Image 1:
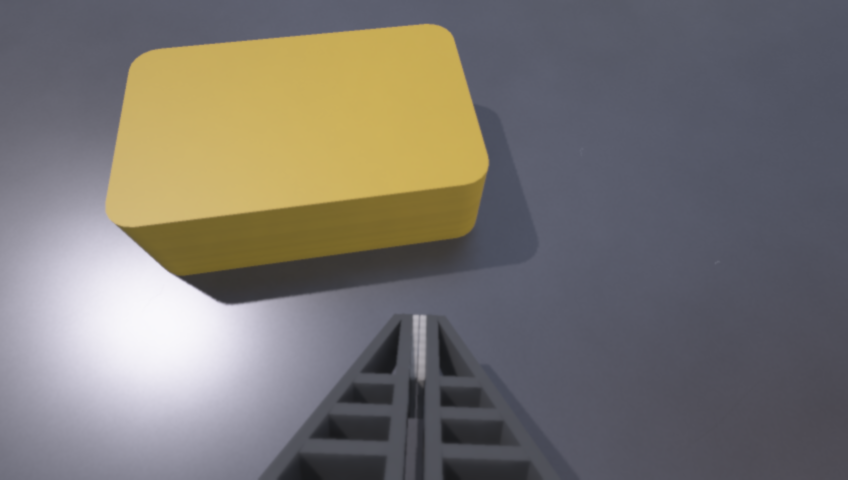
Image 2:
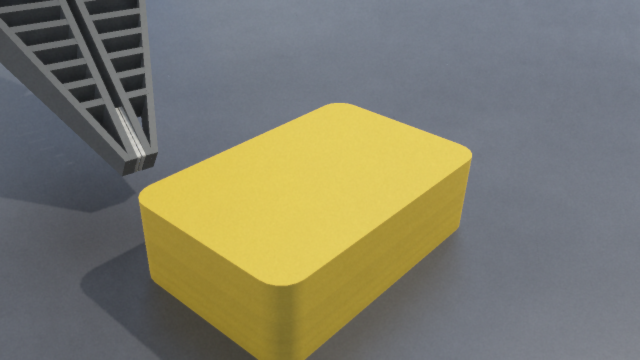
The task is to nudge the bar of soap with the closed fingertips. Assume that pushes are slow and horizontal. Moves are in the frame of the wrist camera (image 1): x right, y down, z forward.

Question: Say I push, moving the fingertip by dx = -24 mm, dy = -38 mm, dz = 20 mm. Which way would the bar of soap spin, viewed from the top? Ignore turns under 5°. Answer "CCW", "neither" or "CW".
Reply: neither

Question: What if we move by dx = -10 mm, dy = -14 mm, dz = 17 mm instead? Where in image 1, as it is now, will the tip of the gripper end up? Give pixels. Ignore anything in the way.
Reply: [382, 268]

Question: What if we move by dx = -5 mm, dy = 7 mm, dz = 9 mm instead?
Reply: [400, 356]

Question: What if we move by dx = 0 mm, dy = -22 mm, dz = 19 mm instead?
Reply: [419, 235]

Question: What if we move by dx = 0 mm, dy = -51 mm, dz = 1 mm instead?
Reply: [419, 108]
